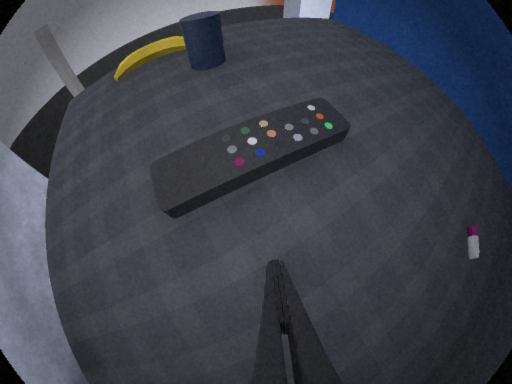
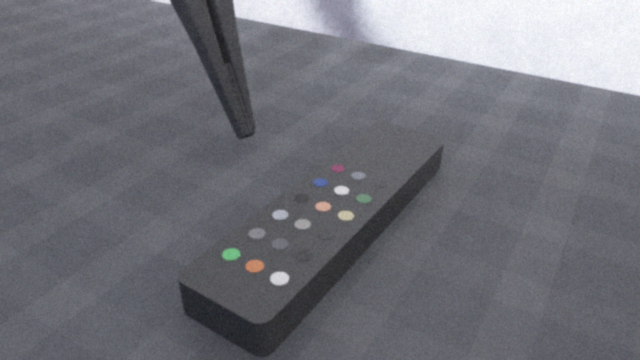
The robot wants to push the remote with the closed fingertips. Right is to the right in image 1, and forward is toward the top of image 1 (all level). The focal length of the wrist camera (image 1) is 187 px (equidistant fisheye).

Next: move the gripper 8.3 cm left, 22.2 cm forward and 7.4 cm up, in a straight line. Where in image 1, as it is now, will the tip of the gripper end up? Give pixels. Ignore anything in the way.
(188, 16)

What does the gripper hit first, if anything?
Nothing
